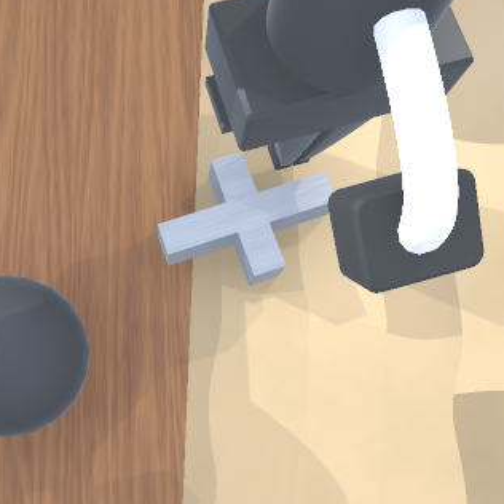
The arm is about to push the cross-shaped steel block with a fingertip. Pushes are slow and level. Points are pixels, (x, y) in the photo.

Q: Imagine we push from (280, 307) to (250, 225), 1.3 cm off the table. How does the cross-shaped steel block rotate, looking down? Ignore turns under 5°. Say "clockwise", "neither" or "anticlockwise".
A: neither
